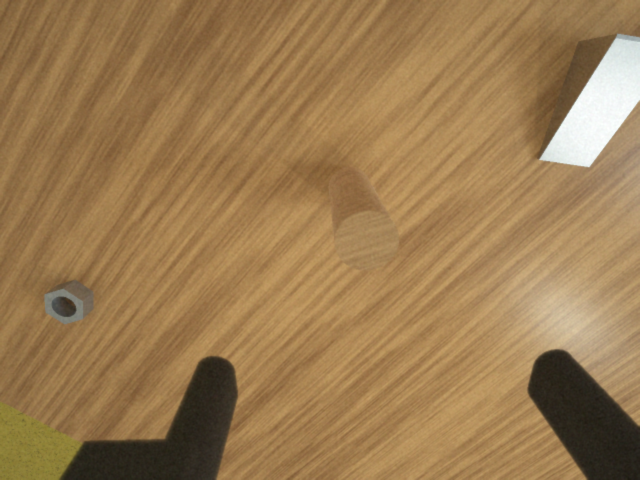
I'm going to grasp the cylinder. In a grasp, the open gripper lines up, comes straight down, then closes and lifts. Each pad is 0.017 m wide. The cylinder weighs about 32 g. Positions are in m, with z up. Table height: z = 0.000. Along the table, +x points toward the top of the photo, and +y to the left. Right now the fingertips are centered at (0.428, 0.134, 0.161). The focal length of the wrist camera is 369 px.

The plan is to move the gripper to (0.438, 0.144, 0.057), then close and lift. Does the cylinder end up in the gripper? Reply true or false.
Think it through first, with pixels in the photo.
Open fingertips: (259, 216) and (406, 213)
Their height above the table: 0.057 m
Way in: clear.
The fingers overlap it by 0.036 m from their tips.
Width at the pads: 0.033 m
Once gripped, the pads press on it head-on.
Weight: about 32 g
Center of mass: (356, 208), 0.000 m horizontally from the middle of where it's gripped
The pads can hold that.
Answer: true

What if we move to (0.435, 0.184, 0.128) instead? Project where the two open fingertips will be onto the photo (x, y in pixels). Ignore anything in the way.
(106, 292) and (331, 287)

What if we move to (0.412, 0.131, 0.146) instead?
(262, 386) and (505, 381)

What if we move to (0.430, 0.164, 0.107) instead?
(189, 278) and (382, 274)

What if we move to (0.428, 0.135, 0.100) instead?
(266, 272) and (449, 269)
